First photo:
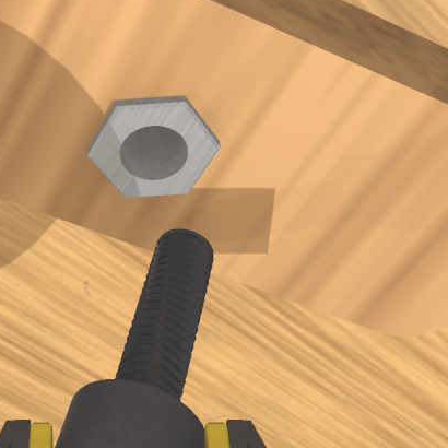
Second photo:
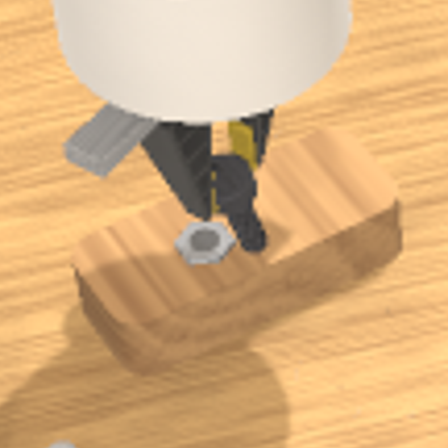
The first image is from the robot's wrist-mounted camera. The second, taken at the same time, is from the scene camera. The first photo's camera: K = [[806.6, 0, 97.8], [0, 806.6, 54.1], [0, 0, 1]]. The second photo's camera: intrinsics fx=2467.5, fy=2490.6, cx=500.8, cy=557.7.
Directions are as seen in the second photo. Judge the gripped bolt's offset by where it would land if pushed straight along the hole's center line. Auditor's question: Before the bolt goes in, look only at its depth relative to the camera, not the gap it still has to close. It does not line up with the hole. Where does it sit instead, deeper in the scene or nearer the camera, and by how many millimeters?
Nearer the camera, 6 mm
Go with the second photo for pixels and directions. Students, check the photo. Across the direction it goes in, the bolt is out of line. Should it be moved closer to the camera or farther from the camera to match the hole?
Farther
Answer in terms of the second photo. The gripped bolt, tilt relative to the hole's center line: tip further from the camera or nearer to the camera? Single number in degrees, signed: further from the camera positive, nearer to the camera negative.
13
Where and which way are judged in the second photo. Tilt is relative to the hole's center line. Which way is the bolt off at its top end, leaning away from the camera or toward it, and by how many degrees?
Toward the camera, 13°
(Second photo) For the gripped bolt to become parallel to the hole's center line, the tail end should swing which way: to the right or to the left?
right
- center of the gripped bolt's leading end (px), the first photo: (185, 249)
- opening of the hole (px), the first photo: (153, 153)
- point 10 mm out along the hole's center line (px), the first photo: (159, 205)
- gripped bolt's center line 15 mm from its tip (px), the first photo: (161, 337)
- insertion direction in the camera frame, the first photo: [0.00, -0.51, 0.86]
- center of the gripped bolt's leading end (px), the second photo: (254, 242)
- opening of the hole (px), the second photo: (204, 240)
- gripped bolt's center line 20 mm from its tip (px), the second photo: (236, 205)
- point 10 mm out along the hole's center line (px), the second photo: (200, 214)
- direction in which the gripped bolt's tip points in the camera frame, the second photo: [0.15, 0.38, 0.91]
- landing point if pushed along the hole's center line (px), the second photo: (255, 248)
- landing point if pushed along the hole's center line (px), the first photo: (183, 235)
